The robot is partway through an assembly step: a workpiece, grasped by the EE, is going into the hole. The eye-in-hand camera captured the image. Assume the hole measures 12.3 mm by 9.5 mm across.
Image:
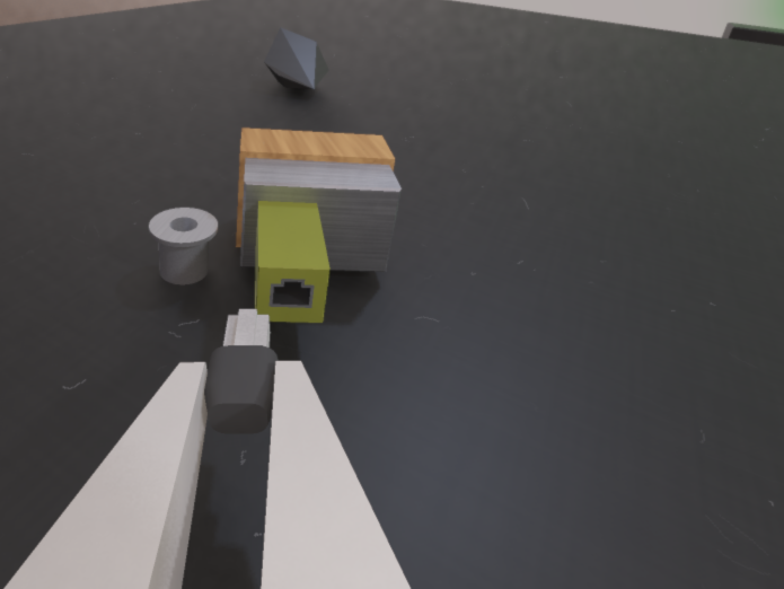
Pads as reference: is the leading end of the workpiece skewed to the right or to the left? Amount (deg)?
0 degrees
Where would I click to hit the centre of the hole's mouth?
(291, 295)
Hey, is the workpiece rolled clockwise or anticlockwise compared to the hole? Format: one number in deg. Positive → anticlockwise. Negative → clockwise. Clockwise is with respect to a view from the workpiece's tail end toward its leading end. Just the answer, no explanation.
7
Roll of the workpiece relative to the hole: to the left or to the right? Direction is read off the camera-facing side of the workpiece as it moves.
left
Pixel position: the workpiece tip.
(249, 323)
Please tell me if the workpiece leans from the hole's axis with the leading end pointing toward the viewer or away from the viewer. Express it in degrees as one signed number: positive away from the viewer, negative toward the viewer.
-1
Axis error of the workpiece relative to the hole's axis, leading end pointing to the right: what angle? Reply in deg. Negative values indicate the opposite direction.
4
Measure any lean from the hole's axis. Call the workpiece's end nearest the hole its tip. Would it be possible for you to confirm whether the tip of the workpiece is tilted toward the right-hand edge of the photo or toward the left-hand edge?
It is tilted toward the right-hand edge.
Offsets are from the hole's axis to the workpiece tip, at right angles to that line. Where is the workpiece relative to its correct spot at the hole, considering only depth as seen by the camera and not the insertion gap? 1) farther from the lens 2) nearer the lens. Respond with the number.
2
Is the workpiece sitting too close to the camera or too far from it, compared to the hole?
Too close
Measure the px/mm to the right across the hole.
3.0
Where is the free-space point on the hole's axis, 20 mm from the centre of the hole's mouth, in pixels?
(295, 338)
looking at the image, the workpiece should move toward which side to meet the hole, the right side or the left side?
the right side
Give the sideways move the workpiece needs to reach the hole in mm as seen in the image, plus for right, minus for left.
+13.3 mm
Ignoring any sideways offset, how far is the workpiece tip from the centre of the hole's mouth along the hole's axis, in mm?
21.0 mm
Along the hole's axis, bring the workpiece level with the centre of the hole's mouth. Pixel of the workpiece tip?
(250, 279)
